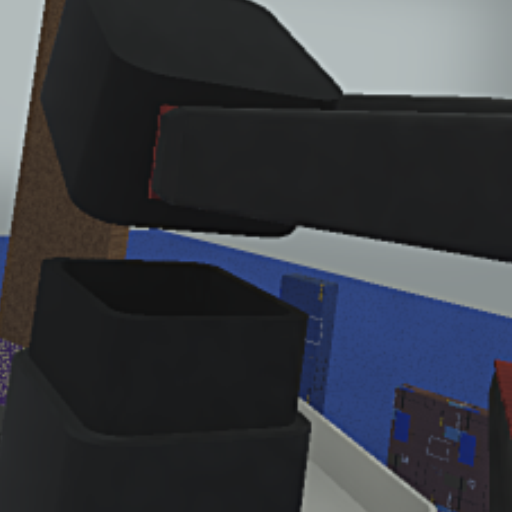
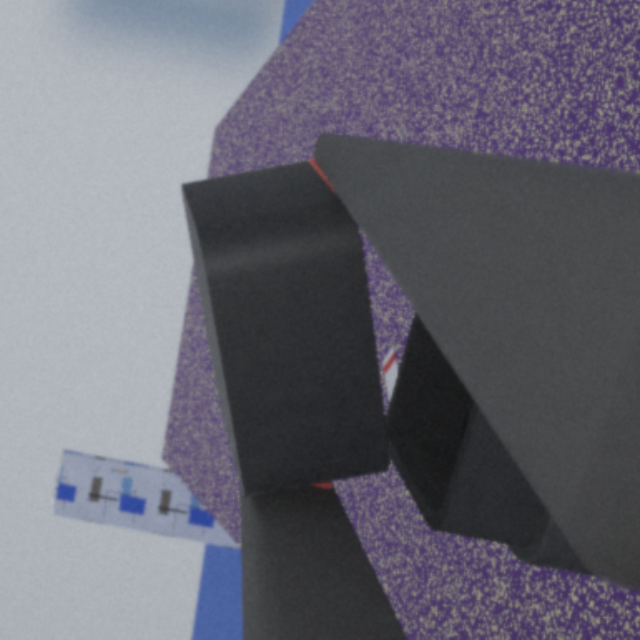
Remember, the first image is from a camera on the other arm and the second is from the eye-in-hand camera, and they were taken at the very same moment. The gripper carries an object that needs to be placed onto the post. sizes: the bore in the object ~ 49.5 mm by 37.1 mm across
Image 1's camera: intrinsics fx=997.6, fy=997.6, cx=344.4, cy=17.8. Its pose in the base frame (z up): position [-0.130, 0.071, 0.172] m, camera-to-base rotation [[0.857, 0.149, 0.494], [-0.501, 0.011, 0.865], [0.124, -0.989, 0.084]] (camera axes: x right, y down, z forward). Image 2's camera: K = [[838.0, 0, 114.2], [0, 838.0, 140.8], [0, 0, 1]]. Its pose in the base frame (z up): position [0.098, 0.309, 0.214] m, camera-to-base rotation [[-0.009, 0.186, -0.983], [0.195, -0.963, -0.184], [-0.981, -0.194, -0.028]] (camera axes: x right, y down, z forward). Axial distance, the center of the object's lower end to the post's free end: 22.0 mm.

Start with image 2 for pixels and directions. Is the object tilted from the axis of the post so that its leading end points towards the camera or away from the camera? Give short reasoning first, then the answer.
If it were straight, the object would be seen about 72° from end-on
It's seen about 79° from end-on
Its back end leans 79 - 72 = 7° away from the camera, so its leading end points towards the camera
Final answer: Towards

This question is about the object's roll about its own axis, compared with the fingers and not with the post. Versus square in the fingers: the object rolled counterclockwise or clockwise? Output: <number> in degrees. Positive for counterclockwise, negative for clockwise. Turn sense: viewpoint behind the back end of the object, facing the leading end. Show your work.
Across its leading end, its midline runs from (326, 177) to (360, 426)
Square in the fingers, that would run from (327, 177) to (360, 426)
So it's rolled about 0°
Final answer: 0

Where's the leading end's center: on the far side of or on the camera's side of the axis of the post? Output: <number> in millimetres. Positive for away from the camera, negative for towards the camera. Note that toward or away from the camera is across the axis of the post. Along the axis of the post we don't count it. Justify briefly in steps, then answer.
Image 2: leading end at (344, 306), post at (436, 379)
Image 1: leading end at (162, 157), post at (168, 286)
Let g be the gap along the axis, d the offset away from image 2's camera, and s the offset downward in image 2
s ≈ -10.7 mm
In image 2 it looks 18.3 mm out along the axis: 0.91 g + 0.41 d + 0.01 s = 18.3
In image 1 it looks -4.5 mm across the axis (right is positive): -0.74 d + 0.67 s = -4.5
Solving: g = 21.9 mm, d = -3.6 mm
Final answer: -3.6

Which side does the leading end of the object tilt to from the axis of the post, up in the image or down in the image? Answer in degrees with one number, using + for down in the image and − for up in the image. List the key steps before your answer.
Leading end at (344, 306)
20 mm back along its center line: (245, 324)
If it were straight, that would be at (246, 287)
The difference has a component of 36.1 px down in the image
At about 5.07 px/mm, that's 36.1 / 5.07 = 7.1 mm
Its back end leans asin(7.1 / 20) = 21° that way, so its leading end points up in the image
Final answer: -21

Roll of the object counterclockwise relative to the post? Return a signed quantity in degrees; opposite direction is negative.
-2
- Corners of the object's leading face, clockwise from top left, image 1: (34, 83), (223, 110), (309, 242), (75, 223)
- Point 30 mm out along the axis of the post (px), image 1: (191, 120)
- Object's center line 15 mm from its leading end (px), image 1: (183, 86)
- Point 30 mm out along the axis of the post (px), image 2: (292, 351)
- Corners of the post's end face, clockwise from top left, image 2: (435, 239), (511, 301), (437, 543), (379, 439)
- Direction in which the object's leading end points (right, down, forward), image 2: [0.98, -0.18, -0.03]
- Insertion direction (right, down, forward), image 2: [0.98, 0.19, 0.03]
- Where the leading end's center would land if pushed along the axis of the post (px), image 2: (451, 327)
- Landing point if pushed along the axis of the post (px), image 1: (146, 272)

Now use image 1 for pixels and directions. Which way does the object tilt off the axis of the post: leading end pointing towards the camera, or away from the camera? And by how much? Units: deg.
20° away
